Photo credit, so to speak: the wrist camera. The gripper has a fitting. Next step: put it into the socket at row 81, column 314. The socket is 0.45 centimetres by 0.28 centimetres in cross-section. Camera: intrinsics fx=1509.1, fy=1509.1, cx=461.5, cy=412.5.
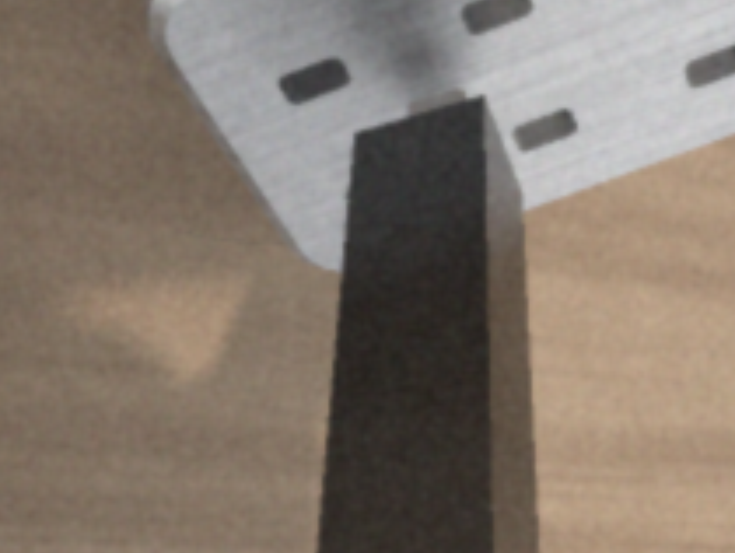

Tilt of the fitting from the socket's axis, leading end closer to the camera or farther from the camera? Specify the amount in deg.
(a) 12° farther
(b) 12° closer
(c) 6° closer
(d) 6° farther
a
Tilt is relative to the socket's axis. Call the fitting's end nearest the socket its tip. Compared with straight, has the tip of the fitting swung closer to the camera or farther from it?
farther
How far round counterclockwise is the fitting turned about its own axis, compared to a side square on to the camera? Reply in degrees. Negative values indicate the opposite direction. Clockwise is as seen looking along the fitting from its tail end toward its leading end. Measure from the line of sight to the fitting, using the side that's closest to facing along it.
20
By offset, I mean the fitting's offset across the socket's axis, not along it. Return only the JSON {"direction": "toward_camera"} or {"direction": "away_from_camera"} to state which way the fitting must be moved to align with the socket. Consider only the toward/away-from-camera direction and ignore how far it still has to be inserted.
{"direction": "toward_camera"}
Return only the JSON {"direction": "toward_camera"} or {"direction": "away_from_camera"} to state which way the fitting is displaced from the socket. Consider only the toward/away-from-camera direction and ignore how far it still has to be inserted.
{"direction": "away_from_camera"}
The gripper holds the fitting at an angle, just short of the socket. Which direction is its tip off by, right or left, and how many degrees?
Right, 10 degrees
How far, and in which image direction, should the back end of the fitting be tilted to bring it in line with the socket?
10° to the right
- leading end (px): [440, 108]
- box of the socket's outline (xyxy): [278, 57, 350, 104]
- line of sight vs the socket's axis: 43°
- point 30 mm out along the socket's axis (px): [392, 461]
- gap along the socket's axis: 1 mm
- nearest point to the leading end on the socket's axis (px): [317, 96]
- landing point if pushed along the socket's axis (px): [436, 93]
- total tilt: 16°
